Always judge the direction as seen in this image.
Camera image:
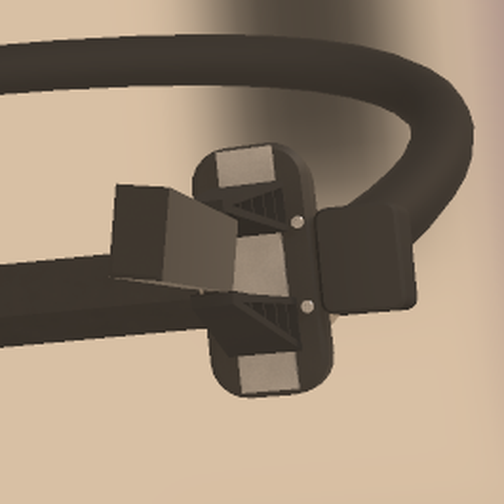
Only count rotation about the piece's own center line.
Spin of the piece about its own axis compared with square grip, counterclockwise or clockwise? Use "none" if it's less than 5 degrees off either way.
Clockwise
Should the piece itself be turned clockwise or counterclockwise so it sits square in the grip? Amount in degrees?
11 degrees counterclockwise
